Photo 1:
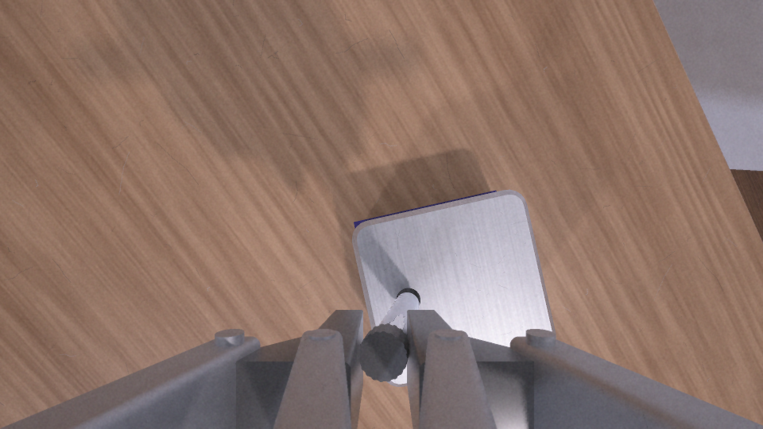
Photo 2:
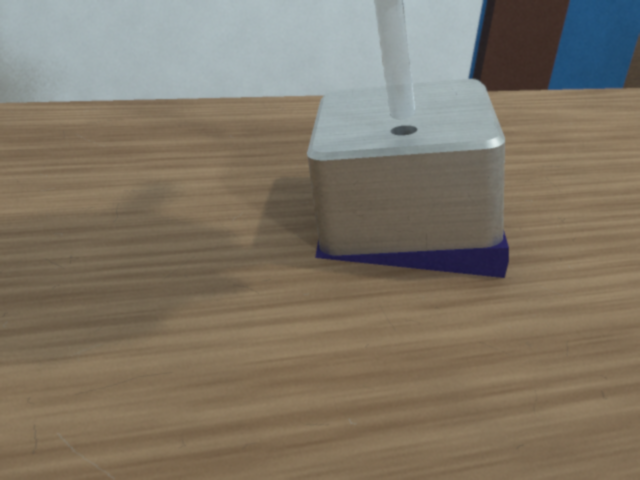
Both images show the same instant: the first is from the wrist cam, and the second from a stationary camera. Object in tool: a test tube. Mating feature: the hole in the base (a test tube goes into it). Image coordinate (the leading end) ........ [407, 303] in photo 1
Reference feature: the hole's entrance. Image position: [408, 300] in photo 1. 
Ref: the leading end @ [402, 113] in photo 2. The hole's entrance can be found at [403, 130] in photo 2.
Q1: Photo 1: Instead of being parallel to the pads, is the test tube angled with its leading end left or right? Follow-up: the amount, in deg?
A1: right, 9°

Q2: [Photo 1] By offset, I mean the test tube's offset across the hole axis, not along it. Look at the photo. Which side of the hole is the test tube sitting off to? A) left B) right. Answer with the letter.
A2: A

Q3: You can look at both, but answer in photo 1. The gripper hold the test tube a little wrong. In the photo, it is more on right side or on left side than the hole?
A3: Left side

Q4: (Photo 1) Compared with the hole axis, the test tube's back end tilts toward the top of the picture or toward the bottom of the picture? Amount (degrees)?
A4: up, 1°

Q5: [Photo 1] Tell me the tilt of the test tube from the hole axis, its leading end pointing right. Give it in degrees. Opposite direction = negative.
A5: 9

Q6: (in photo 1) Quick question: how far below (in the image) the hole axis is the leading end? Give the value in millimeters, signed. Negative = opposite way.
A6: 0
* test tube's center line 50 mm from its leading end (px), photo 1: [385, 350]
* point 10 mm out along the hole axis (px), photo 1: [410, 306]
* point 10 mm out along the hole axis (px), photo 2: [402, 101]
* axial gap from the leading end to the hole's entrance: 6 mm
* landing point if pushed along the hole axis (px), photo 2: [403, 131]
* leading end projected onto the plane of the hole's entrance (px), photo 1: [406, 300]

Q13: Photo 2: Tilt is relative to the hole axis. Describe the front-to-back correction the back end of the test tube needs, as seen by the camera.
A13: Leaning away from the camera
